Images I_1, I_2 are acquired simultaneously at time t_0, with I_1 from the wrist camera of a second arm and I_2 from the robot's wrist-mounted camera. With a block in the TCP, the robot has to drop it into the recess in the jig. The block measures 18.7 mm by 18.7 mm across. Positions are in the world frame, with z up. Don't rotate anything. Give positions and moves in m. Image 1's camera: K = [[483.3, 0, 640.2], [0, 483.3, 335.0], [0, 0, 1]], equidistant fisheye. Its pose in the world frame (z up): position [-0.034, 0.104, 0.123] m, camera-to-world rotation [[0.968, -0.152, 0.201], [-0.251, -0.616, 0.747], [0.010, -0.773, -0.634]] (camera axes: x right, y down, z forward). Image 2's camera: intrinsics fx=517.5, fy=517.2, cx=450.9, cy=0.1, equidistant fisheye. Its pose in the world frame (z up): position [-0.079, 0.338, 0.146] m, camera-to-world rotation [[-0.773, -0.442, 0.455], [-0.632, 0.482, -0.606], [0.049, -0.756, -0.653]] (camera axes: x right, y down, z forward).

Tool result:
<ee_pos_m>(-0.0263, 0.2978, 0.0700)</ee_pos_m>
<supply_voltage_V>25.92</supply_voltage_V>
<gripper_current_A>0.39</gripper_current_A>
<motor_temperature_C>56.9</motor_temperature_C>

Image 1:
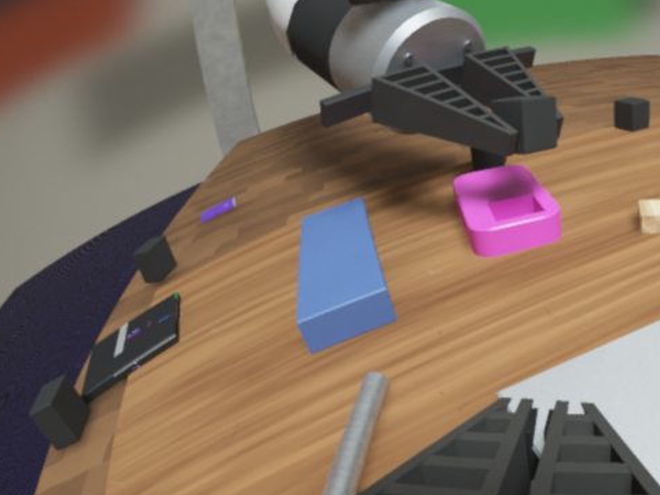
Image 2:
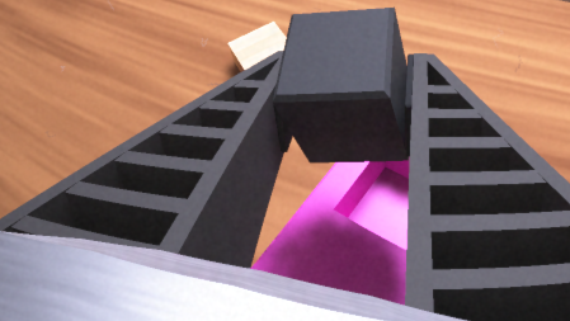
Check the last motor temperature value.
56.9 C
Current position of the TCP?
(-0.0263, 0.2978, 0.0700)
